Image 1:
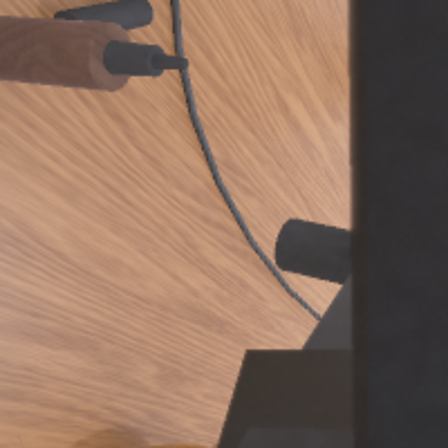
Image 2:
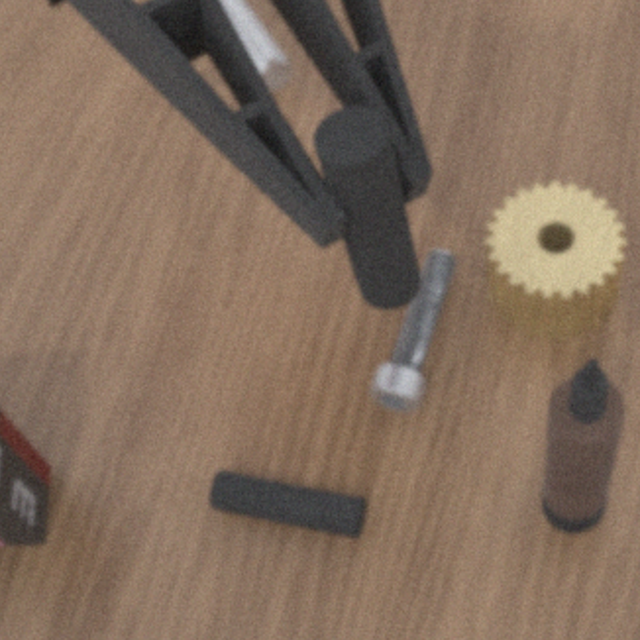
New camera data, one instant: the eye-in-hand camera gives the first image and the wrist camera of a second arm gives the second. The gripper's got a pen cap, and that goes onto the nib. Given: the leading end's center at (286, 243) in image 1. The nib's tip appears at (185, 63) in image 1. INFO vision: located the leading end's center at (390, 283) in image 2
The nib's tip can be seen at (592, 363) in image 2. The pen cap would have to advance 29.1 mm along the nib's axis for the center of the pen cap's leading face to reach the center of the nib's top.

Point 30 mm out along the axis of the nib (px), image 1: (324, 75)
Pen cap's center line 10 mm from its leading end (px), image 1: (337, 255)
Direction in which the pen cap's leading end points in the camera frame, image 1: [-0.93, -0.17, 0.32]
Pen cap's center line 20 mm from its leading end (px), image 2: (369, 205)
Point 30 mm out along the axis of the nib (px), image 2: (604, 270)
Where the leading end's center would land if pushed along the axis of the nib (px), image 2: (406, 372)
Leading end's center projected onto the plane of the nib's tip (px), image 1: (148, 219)

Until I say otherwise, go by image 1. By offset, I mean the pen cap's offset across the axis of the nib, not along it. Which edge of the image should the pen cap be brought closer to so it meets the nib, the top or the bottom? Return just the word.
top

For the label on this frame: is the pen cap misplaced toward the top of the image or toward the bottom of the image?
Bottom

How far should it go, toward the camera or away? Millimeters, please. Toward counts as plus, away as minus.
-6.1 mm

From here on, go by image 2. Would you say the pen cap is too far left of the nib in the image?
Yes
